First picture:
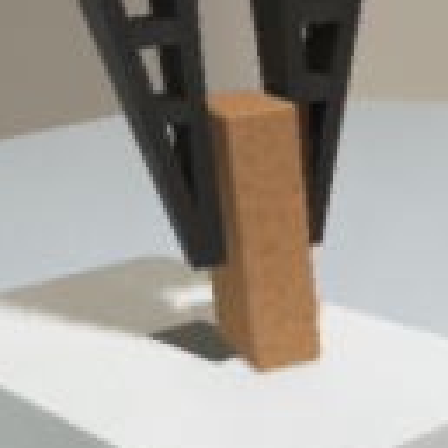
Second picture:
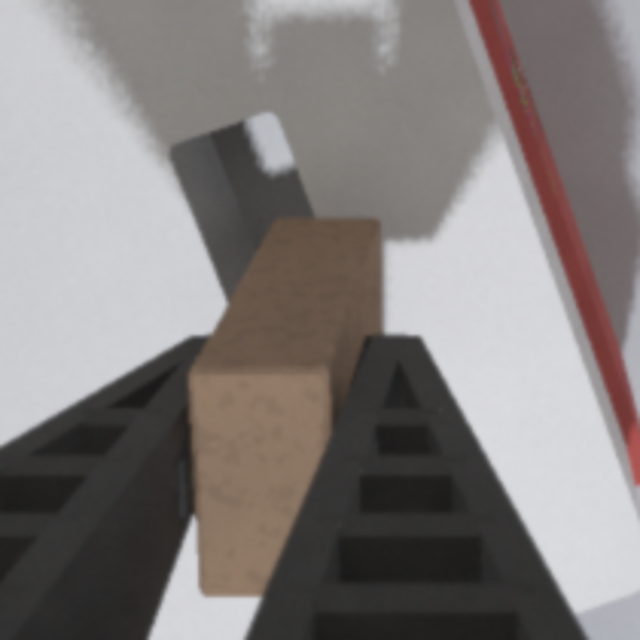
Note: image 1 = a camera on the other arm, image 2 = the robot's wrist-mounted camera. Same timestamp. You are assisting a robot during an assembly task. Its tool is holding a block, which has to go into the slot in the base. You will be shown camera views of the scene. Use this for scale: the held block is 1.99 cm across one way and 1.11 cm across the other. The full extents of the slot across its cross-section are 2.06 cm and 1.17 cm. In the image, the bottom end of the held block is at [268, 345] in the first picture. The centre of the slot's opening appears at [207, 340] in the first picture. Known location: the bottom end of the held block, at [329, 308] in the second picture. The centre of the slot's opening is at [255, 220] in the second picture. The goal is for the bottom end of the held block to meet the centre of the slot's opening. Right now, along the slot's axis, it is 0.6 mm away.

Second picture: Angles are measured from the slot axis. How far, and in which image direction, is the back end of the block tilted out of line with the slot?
3° to the left

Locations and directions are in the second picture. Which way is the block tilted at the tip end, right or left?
Right

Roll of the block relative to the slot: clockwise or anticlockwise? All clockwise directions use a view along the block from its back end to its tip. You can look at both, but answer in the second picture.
Clockwise

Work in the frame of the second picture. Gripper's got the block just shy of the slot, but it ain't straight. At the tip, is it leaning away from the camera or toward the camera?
Toward

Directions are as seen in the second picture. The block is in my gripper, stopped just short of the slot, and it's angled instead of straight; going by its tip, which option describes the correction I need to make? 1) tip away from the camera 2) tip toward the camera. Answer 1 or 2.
1

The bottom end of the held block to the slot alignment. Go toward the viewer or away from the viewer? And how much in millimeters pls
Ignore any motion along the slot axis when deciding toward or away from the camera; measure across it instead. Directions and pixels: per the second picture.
Toward, 7 mm
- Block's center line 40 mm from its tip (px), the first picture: [238, 101]
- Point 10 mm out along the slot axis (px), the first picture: [202, 283]
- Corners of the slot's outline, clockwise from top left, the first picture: [144, 336], [199, 319], [273, 344], [216, 364]
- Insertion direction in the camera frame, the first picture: [0.04, 0.93, 0.36]
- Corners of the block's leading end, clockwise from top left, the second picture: [278, 220], [376, 220], [380, 393], [284, 393]
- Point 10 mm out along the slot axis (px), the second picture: [242, 250]
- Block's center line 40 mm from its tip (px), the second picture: [262, 486]
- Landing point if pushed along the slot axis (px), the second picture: [330, 306]
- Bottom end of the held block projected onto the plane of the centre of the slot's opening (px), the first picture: [268, 349]
